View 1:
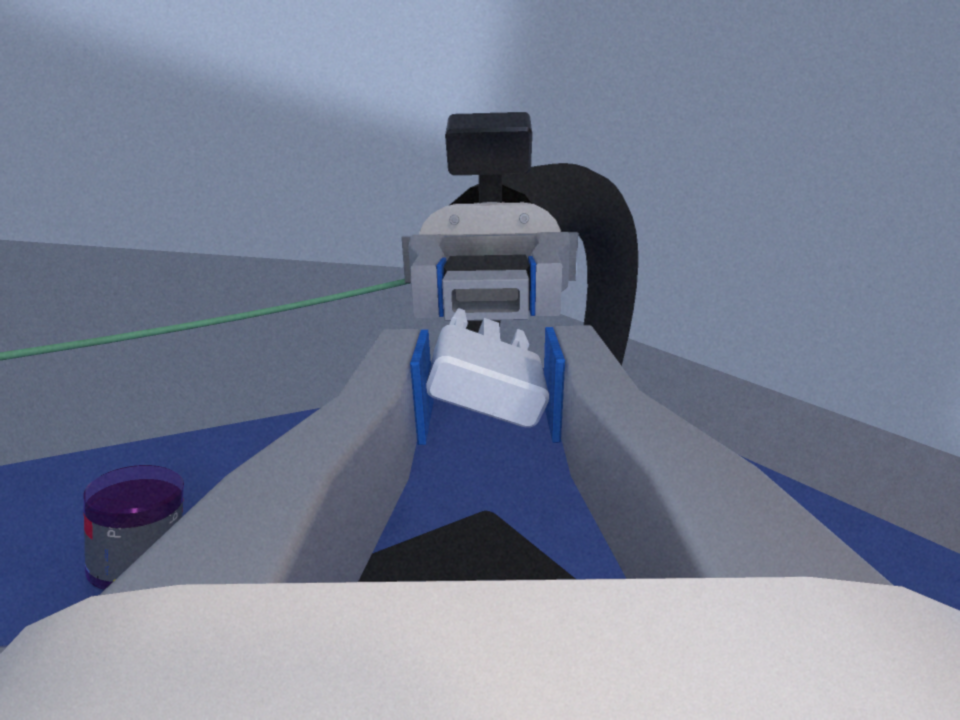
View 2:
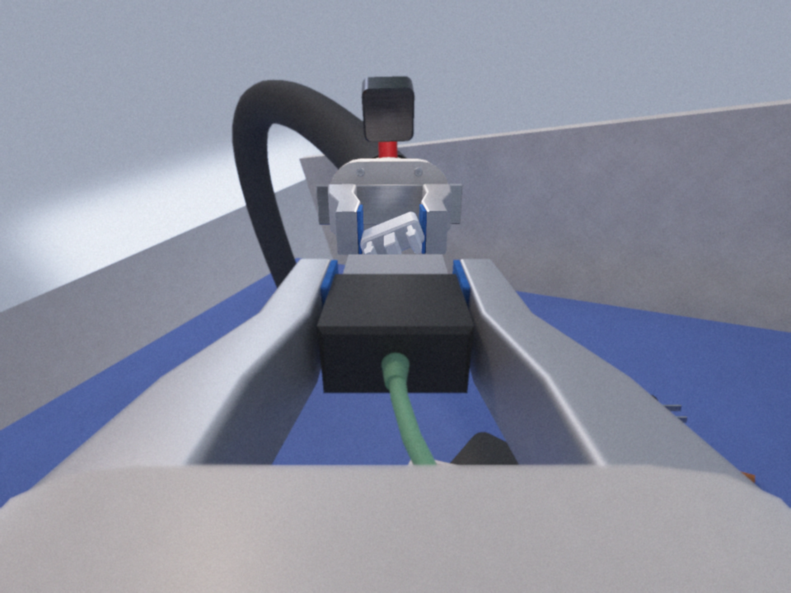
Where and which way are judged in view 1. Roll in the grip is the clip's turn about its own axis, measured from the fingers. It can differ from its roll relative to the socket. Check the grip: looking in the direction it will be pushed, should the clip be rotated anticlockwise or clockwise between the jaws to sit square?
It should be rotated anticlockwise between the jaws.
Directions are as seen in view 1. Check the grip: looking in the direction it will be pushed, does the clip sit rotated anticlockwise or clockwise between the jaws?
It sits rotated clockwise between the jaws.
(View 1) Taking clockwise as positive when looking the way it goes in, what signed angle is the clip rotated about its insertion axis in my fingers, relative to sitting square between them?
22°
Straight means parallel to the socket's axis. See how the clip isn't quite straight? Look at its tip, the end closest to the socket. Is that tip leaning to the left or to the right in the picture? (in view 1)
Left
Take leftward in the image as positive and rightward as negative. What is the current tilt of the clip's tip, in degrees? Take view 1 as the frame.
2°
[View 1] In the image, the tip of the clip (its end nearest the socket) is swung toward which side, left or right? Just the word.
left
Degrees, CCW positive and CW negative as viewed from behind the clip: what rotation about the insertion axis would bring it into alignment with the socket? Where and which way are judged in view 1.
22°
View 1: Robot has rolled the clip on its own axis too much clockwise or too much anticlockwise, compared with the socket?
clockwise
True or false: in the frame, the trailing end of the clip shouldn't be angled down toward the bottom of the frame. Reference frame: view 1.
True
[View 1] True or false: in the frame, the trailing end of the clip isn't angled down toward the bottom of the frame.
False
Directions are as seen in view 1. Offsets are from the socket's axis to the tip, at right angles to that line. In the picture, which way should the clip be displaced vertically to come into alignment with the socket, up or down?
Up
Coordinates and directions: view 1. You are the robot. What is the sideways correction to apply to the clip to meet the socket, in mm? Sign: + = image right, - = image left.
-0.9 mm
